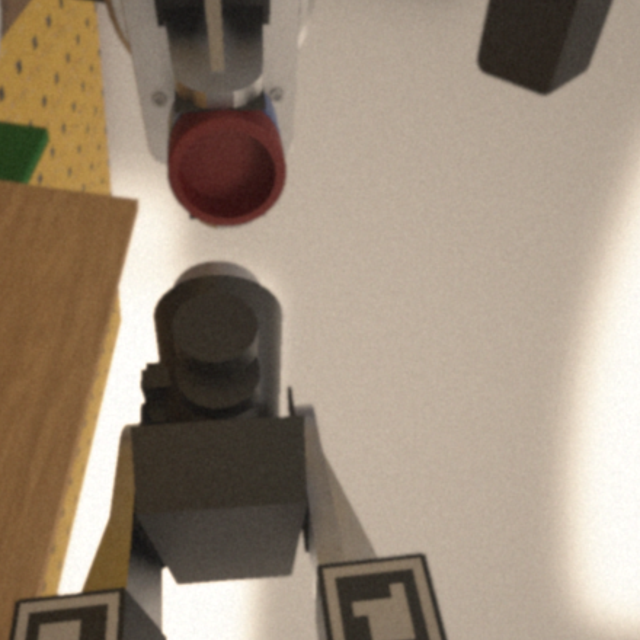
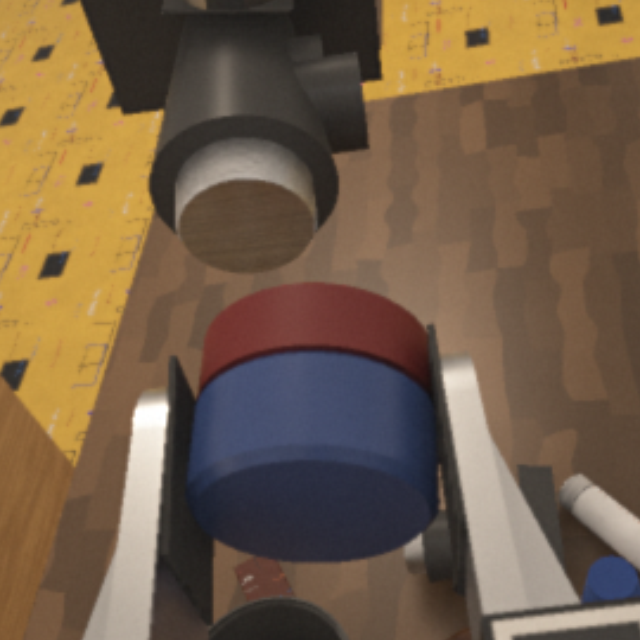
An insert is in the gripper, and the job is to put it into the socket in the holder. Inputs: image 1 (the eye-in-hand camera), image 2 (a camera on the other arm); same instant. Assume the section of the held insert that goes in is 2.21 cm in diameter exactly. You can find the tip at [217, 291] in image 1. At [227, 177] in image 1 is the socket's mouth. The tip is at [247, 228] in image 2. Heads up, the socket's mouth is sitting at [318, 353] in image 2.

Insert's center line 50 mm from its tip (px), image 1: [226, 482]
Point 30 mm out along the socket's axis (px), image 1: [234, 254]
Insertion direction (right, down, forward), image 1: [-0.10, -0.81, 0.58]
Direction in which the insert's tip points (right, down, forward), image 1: [-0.09, -0.87, 0.49]
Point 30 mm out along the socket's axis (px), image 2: [324, 193]
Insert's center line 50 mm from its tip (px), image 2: [239, 37]
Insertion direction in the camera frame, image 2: [0.01, 0.82, -0.58]
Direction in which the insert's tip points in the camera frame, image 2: [0.11, 0.80, -0.59]
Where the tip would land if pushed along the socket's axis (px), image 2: [232, 377]
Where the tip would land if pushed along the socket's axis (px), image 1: [213, 220]

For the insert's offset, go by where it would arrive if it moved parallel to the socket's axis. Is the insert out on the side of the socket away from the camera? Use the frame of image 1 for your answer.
Yes

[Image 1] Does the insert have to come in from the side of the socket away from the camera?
Yes

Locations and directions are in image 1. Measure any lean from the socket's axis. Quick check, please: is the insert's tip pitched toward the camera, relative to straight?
Yes

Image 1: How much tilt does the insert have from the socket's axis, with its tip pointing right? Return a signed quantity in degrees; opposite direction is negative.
0
